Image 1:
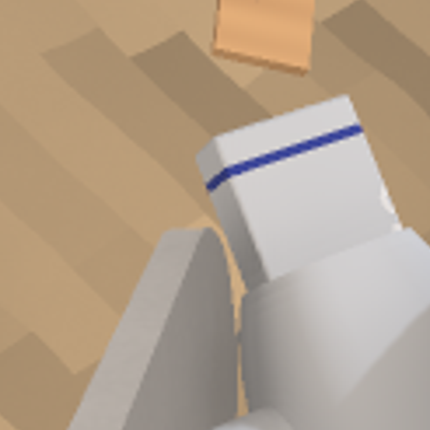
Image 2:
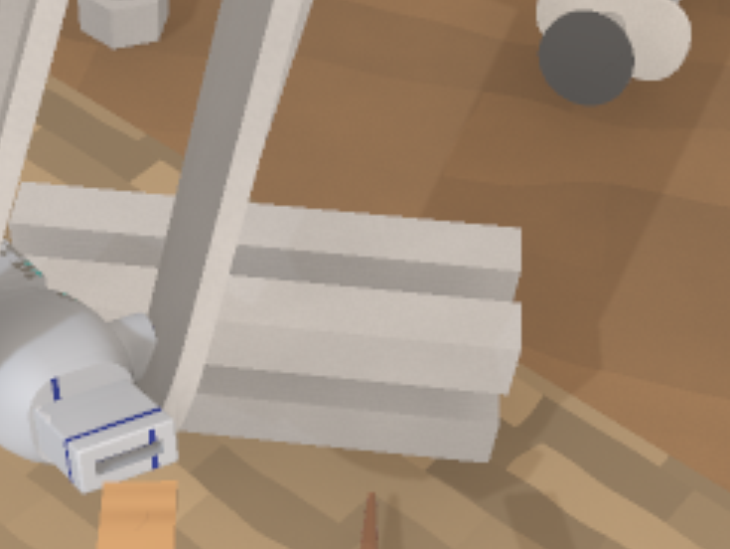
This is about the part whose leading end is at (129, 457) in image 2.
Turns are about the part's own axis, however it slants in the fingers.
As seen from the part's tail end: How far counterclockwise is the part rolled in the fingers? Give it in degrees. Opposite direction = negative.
-29
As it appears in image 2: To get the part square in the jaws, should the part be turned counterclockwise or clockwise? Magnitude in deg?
29° clockwise
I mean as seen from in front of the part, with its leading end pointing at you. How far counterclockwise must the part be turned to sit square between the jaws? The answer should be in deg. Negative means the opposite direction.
-29
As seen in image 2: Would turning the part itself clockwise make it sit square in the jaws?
yes
